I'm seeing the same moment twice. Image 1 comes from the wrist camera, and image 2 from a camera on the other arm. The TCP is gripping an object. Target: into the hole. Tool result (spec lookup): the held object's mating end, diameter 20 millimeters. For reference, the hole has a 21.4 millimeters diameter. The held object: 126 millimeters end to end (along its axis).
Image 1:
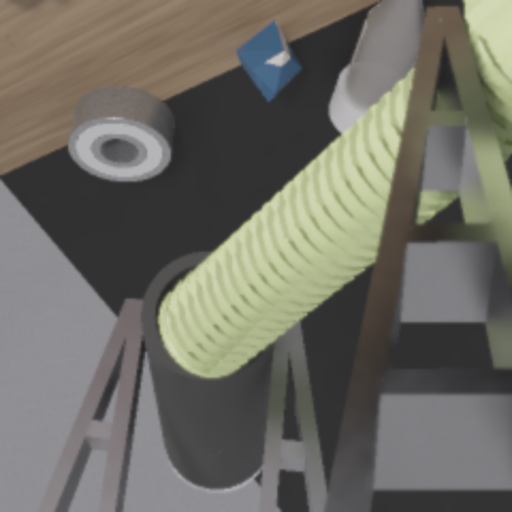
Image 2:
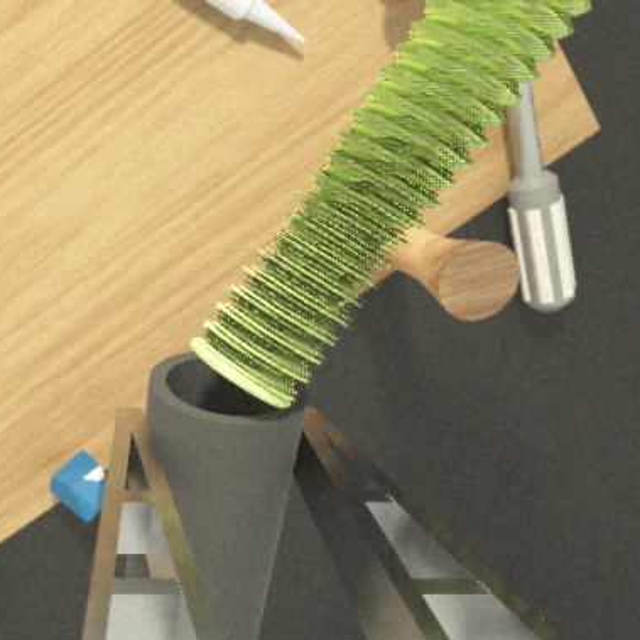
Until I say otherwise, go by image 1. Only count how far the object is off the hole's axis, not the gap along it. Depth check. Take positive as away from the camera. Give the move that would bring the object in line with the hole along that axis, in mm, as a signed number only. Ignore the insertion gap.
+5.4

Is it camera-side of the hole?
Yes.

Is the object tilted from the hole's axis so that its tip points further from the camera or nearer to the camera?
nearer
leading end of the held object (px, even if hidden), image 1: (201, 331)
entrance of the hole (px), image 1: (208, 313)
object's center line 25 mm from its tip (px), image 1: (268, 274)
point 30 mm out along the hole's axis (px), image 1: (203, 248)
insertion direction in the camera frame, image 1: [0.01, 0.59, 0.81]
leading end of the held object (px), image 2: (237, 376)
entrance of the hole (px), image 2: (227, 385)
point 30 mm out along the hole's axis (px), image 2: (254, 221)
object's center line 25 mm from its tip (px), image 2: (329, 248)
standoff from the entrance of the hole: 4.8 mm
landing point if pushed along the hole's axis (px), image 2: (232, 401)
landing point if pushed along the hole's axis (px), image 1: (202, 340)
